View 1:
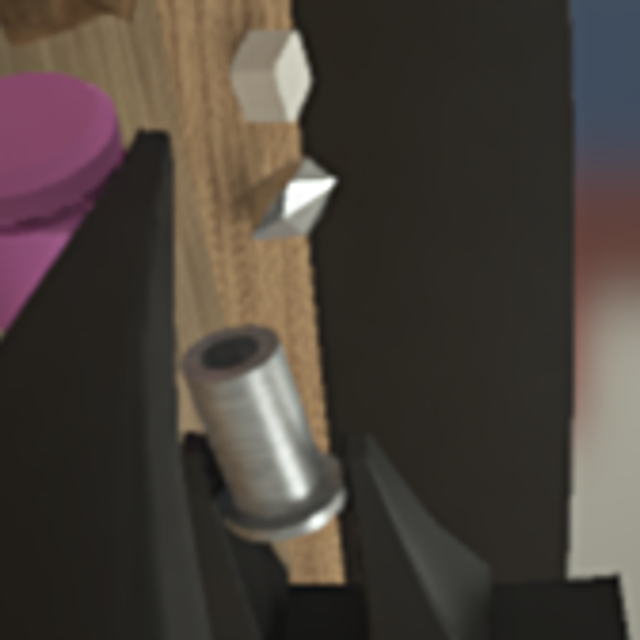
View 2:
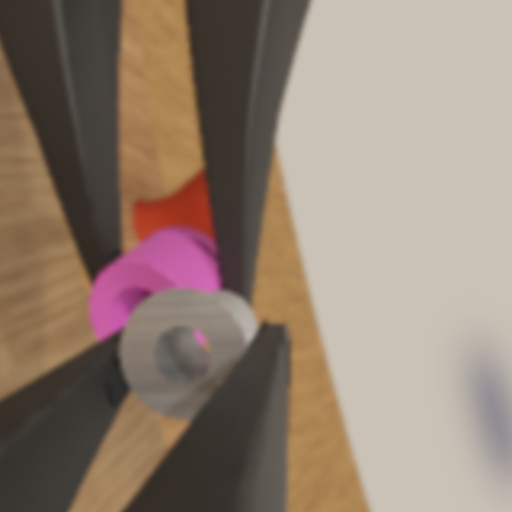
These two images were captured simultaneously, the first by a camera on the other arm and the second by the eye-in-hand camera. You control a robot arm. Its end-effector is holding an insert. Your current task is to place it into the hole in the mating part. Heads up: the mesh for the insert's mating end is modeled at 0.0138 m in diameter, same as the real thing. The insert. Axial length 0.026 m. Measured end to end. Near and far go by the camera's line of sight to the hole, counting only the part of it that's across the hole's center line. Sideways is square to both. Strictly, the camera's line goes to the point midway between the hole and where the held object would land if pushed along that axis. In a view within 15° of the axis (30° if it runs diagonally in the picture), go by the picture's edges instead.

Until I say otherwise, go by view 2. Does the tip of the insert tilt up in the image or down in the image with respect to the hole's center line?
Down
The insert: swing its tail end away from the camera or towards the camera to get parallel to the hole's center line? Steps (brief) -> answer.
If it were straight, the insert would be seen about 33° from end-on
It's seen about 14° from end-on
Its tail end leans 33 - 14 = 19° towards the camera, so its tip points away from the camera
So: Away
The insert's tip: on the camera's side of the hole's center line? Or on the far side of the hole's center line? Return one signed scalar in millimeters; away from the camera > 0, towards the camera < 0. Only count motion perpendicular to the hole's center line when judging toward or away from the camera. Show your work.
View 2: tip at [218, 330], hole at [141, 320]
View 1: tip at [229, 352], hole at [60, 271]
Let g be the gap along the axis, d the offset away from view 2's camera, and s the offset downward in view 2
s ≈ 11.4 mm
In view 2 it looks -8.9 mm out along the axis: 0.59 g + 0.8 d - 0.05 s = -8.9
In view 1 it looks 17.0 mm out along the axis: 0.76 g - 0.61 d - 0.22 s = 17.0
Solving: g = 10.9 mm, d = -18.4 mm
So: -18.4
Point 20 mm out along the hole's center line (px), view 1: [97, 371]
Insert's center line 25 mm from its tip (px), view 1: [282, 492]
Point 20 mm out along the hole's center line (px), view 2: [93, 366]
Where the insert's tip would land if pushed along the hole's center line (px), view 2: [238, 305]
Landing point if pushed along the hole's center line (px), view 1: [216, 294]
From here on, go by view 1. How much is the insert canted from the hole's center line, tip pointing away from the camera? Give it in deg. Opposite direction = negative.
19
